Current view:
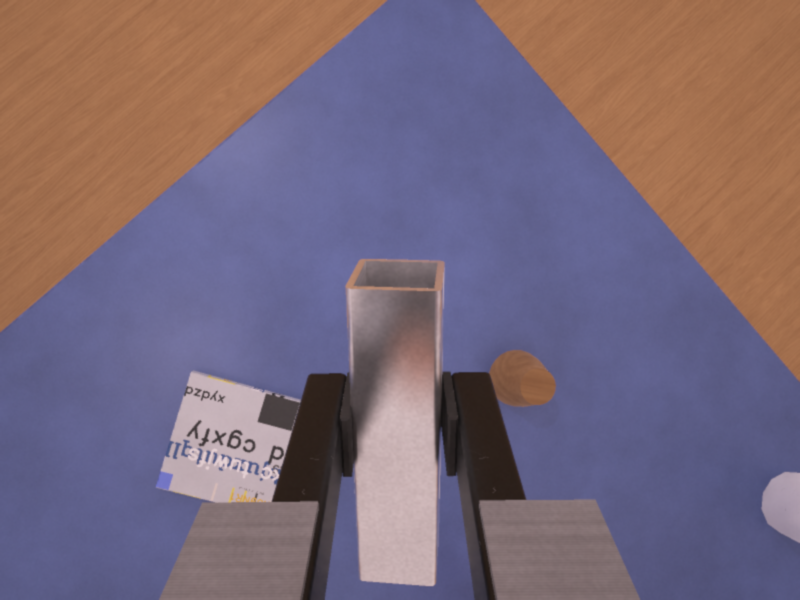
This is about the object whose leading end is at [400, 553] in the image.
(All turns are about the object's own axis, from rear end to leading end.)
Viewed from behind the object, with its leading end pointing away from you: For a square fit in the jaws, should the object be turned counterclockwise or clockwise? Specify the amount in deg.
6° counterclockwise
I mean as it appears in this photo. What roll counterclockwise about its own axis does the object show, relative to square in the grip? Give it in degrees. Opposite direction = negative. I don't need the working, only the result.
-6
